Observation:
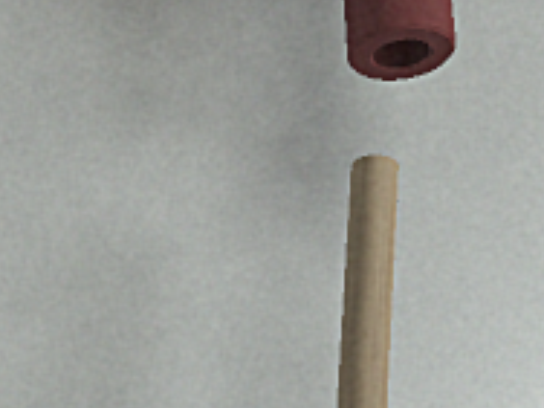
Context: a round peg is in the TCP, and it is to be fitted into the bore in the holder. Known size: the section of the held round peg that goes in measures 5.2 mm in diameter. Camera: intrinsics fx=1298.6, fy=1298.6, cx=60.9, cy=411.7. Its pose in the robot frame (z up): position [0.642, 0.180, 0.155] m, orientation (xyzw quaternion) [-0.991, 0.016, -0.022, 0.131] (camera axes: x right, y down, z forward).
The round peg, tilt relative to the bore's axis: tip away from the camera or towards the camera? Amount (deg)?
away, 3.2 deg

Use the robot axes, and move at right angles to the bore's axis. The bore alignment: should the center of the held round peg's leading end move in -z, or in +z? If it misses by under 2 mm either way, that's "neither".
neither

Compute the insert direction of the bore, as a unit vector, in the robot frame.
[0.04, 1.00, 0.00]

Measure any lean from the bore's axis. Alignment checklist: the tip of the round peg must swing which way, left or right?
left

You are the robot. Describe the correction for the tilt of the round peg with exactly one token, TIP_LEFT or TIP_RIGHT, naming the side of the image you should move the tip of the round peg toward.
TIP_LEFT

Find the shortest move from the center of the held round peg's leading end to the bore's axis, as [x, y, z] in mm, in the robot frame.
[3.9, -0.1, 0.2]

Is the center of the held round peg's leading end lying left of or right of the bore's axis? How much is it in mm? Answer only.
left, 3.8 mm

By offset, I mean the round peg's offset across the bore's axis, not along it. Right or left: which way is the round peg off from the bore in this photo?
It's off to the left.

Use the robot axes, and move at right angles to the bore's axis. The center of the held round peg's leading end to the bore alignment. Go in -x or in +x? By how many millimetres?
+x, 3.9 mm
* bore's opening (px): (401,55)
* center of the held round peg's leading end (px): (374,166)
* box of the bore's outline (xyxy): [373, 40, 430, 70]
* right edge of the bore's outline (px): (430,51)
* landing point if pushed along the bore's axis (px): (366,55)
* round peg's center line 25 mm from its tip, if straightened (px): (390,381)
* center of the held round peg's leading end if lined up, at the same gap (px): (410,166)
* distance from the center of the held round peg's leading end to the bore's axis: 3.9 mm
